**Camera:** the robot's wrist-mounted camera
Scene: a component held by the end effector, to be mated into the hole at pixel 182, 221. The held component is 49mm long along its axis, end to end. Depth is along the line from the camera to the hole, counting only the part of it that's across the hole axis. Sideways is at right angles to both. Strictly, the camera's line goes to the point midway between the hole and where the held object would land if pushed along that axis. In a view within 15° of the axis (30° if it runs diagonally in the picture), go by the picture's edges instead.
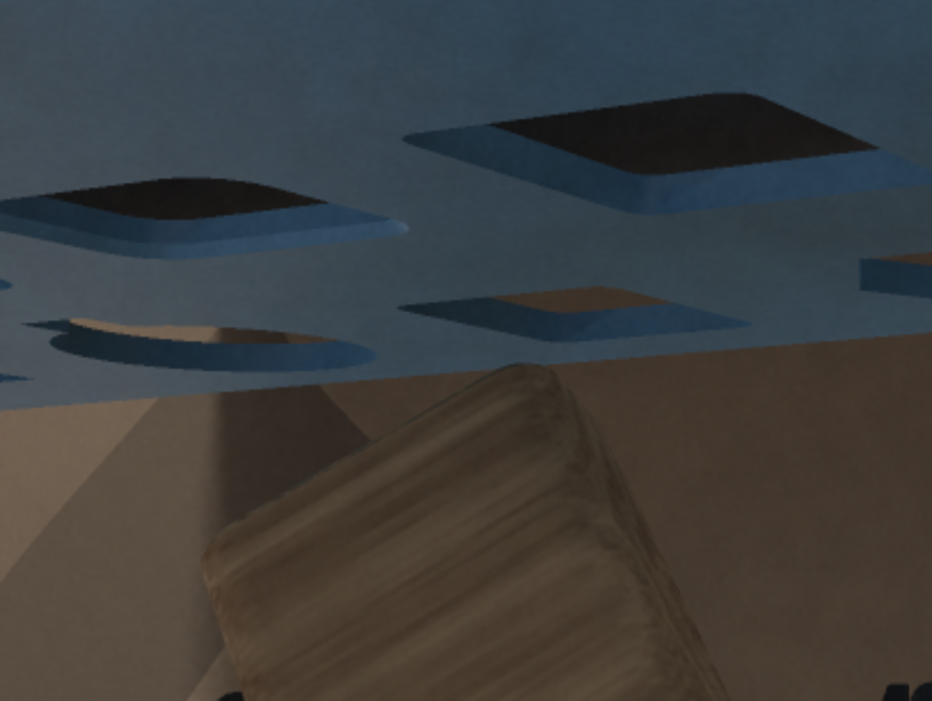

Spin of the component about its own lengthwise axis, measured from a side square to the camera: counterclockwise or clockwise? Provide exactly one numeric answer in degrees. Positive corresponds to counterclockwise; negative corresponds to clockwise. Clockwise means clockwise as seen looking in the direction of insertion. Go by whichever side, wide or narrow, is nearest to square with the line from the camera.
+12
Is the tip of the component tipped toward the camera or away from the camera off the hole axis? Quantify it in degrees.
Away, 27 degrees
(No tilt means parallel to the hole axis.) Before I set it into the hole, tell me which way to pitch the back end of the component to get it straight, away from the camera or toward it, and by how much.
Away from the camera by 27°
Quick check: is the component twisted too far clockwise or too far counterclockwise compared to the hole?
clockwise
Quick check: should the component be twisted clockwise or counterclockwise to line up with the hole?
counterclockwise
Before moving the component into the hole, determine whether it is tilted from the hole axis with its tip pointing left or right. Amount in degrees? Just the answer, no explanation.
Left, 23 degrees
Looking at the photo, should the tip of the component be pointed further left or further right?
It should be pointed further right.
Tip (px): (411, 489)
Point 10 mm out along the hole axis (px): (158, 361)
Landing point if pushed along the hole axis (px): (441, 237)
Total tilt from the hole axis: 35 degrees
